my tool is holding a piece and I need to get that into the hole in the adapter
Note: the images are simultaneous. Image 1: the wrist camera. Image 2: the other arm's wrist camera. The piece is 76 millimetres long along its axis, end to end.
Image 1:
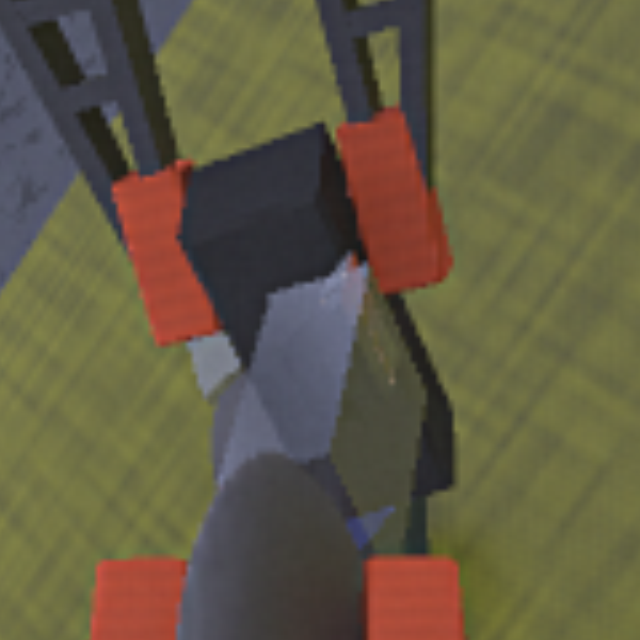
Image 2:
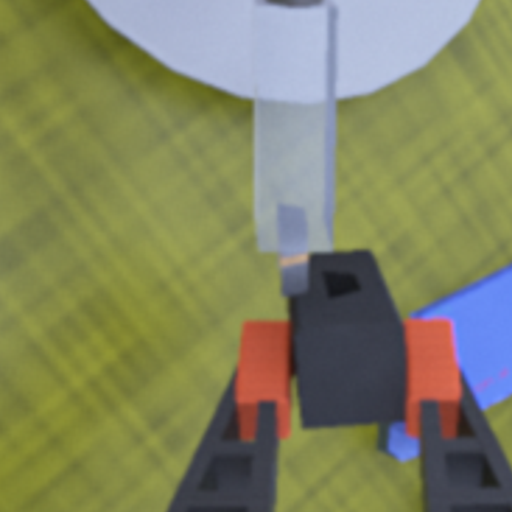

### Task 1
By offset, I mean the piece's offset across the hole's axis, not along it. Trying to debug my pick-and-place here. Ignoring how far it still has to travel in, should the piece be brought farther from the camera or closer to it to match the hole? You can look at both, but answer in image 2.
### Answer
Farther

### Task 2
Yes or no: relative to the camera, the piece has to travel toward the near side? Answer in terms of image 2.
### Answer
No

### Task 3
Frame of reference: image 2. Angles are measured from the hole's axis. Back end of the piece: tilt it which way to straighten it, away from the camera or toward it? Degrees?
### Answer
Away from the camera, 3°

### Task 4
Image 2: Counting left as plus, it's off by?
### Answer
7.8 mm

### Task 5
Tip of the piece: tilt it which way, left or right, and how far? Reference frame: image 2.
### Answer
4° to the right

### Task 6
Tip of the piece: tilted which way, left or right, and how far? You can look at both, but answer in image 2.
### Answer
4° to the left
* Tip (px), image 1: (358, 306)
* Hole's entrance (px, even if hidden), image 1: (317, 376)
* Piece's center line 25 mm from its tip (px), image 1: (329, 437)
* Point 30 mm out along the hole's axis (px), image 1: (304, 544)
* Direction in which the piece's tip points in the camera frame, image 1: [0.14, -0.60, 0.78]
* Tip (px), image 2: (292, 282)
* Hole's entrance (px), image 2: (341, 283)
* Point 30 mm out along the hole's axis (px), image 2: (332, 96)
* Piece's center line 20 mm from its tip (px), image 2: (292, 154)
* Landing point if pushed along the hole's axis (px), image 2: (293, 303)
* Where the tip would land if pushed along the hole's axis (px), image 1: (359, 289)
